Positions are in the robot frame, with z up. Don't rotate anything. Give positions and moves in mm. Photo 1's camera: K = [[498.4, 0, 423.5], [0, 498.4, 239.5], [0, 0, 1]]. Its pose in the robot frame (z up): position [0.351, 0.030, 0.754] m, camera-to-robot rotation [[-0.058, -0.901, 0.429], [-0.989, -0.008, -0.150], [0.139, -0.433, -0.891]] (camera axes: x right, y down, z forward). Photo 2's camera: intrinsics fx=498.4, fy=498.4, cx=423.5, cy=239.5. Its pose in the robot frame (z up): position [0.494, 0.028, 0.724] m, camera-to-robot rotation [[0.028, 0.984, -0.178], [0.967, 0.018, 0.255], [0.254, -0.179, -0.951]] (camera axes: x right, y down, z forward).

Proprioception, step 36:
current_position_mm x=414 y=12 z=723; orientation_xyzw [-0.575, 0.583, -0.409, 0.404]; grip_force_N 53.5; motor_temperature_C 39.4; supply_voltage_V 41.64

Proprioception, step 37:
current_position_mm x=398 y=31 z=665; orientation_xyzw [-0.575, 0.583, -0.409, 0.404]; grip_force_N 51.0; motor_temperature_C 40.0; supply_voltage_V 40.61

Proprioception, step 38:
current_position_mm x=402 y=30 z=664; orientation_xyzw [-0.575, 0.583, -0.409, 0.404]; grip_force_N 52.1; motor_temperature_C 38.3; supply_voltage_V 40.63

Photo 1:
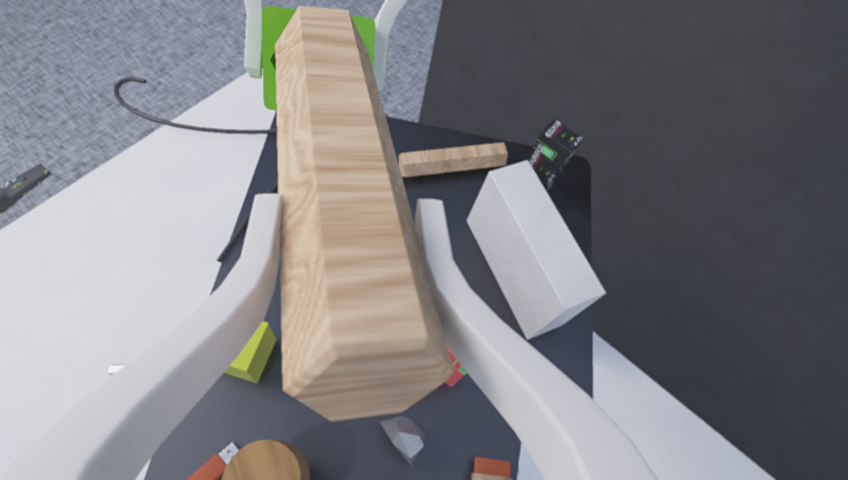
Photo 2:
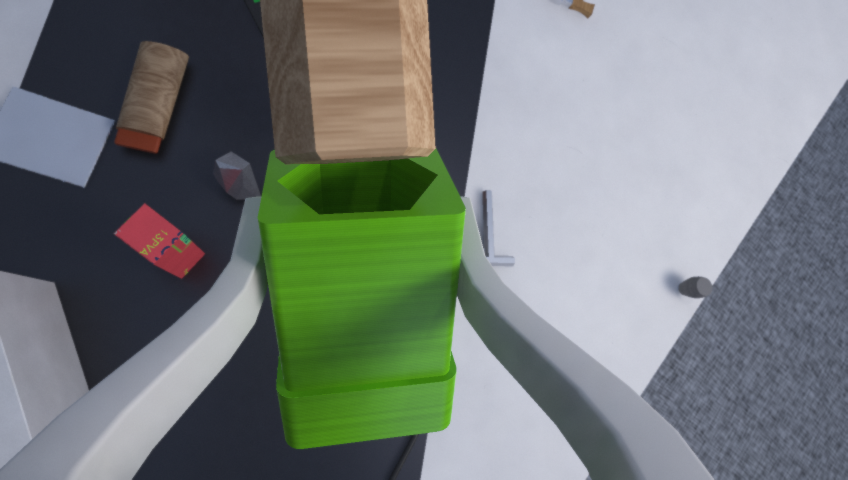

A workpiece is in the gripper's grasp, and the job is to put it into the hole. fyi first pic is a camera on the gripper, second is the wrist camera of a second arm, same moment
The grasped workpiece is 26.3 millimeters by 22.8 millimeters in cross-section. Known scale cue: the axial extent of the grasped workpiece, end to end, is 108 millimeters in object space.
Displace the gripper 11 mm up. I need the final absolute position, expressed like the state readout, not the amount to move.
x=402 y=30 z=675
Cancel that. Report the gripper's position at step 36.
x=414 y=12 z=723
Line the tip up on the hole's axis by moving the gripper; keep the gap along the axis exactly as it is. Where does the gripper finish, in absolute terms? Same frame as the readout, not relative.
x=398 y=31 z=660
